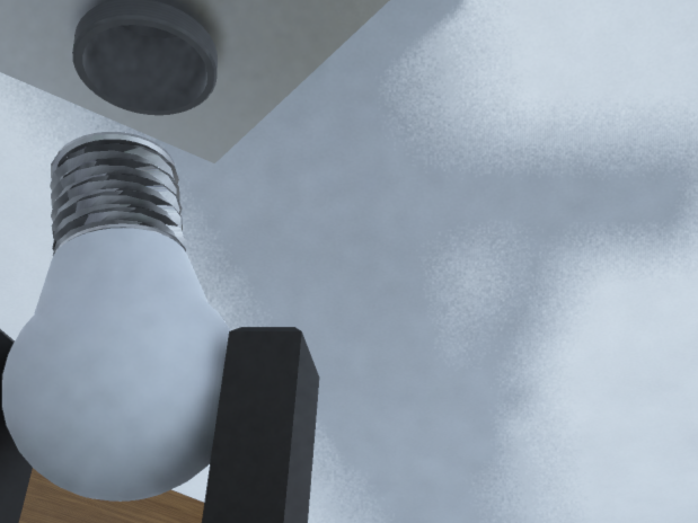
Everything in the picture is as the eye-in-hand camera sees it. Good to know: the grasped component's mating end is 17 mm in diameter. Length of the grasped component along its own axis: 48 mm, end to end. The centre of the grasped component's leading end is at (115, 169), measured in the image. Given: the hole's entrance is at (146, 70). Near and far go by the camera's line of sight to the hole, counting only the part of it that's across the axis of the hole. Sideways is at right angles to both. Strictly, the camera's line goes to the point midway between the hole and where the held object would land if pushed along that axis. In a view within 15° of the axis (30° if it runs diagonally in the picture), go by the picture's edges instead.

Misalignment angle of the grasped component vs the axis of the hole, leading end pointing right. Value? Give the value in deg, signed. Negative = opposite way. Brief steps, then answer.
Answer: Leading end at (115, 169)
30 mm back along its center line: (127, 351)
If it were straight, that would be at (97, 358)
The difference has a component of 29.9 px right
At about 8.64 px/mm, that's 29.9 / 8.64 = 3.5 mm
Its tail end leans asin(3.5 / 30) = 7° that way, so its leading end points left
So: -7

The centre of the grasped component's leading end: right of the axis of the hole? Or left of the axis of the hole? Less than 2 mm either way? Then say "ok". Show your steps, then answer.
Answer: Leading end at (115, 169), hole at (146, 70)
Gap along the axis ≈ 19.1 mm
Pushed straight in, it lands at (125, 71)
Its miss has a component of 21.4 px left
Scale that way ≈ 6.99 px/mm
Offset = 21.4 / 6.99 = 3.1 mm
So: Left

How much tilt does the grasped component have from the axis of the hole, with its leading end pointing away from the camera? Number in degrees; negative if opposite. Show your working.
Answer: Leading end at (115, 169)
30 mm back along its center line: (127, 351)
If it were straight, that would be at (97, 358)
The difference has a component of 6.7 px toward the camera
At about 3.35 px/mm, that's 6.7 / 3.35 = 2.0 mm
Its tail end leans asin(2.0 / 30) = 4° that way, so its leading end points away from the camera
So: +4
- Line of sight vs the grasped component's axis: 49°
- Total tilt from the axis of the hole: 8°
